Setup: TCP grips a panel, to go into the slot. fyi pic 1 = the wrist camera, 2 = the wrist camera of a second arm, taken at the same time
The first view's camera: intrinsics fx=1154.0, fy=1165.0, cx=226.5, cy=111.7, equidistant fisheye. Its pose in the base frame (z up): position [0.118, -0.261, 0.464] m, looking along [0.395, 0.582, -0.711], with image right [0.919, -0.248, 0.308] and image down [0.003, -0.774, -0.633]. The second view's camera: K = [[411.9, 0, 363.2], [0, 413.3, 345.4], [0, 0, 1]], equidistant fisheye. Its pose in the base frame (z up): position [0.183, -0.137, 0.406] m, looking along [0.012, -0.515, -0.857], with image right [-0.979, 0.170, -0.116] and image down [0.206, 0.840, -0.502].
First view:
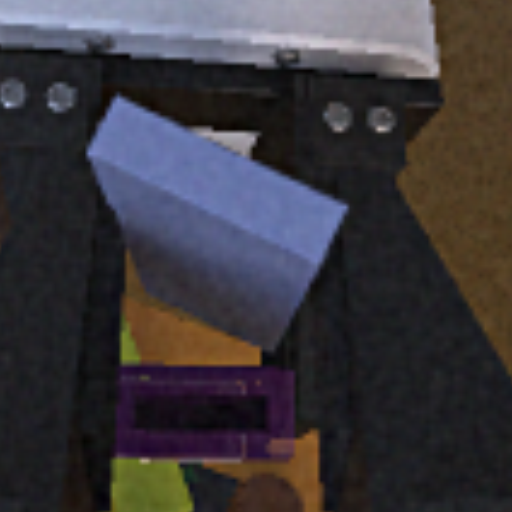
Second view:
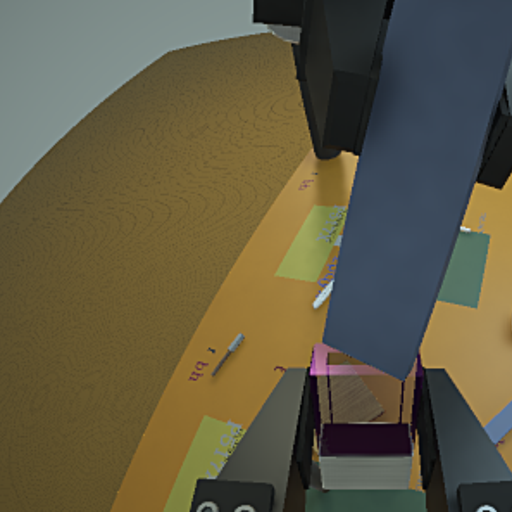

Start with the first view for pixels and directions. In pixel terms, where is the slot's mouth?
(200, 412)

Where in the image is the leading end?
(216, 307)

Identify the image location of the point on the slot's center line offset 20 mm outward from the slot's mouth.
(228, 406)

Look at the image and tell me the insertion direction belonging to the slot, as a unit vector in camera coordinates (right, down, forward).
[-0.22, 0.29, 0.93]

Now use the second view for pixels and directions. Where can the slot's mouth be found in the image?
(366, 358)

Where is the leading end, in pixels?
(366, 356)

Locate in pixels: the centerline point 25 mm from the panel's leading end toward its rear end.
(392, 258)

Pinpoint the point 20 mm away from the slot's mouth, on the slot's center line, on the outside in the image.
(366, 294)

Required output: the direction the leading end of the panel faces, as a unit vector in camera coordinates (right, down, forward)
[-0.20, 0.79, 0.58]

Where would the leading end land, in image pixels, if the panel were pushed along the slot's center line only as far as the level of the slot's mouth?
(366, 395)

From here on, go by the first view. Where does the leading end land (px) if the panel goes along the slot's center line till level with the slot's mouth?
(200, 317)

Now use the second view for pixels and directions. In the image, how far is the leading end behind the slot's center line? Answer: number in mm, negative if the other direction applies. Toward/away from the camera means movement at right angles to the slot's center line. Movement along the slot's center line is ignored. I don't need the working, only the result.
-15.1

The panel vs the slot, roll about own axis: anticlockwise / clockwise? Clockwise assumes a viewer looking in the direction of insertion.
Clockwise

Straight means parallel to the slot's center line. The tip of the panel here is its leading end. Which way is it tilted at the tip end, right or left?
left

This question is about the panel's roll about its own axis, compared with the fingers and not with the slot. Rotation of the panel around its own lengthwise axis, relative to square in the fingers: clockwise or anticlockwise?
Clockwise
